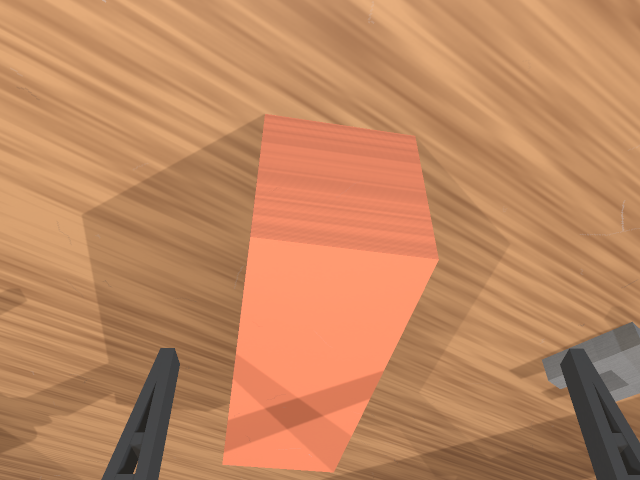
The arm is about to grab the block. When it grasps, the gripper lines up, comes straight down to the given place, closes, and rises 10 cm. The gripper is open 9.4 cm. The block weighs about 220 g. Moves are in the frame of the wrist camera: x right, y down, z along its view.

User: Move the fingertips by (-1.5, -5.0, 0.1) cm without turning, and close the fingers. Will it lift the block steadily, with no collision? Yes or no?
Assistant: No

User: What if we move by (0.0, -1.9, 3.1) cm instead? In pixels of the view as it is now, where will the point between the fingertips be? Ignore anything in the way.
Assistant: (361, 270)

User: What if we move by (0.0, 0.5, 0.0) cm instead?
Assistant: (370, 377)

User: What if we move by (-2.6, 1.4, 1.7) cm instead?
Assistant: (268, 393)

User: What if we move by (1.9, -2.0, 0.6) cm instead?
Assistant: (442, 273)

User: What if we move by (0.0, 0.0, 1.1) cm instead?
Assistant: (367, 347)
